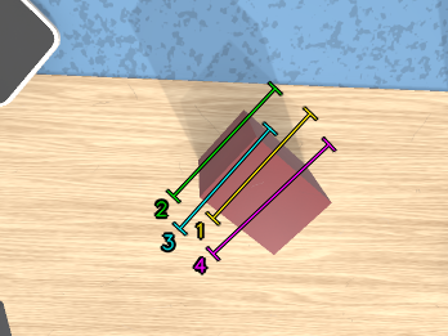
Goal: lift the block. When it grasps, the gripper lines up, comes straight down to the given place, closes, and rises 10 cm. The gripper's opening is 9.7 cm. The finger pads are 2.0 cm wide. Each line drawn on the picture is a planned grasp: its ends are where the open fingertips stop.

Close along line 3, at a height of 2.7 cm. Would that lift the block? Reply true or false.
true
